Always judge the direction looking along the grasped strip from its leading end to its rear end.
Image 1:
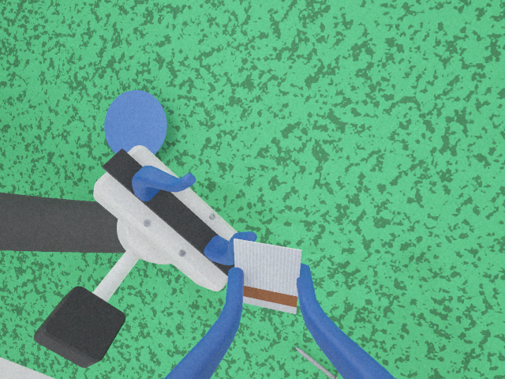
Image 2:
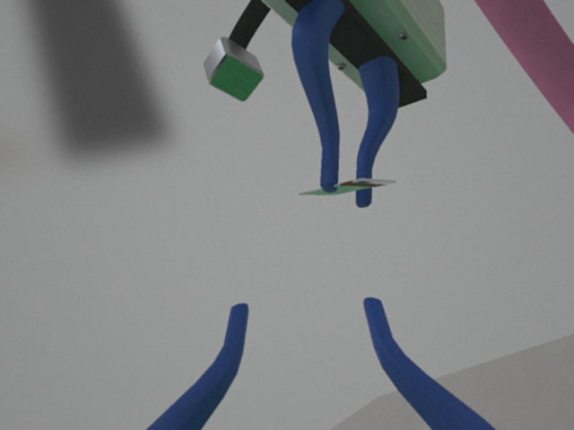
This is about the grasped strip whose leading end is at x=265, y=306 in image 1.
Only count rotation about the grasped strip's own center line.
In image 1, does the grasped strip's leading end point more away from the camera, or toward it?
away

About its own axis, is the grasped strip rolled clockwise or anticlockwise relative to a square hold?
anticlockwise

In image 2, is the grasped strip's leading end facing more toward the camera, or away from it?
toward
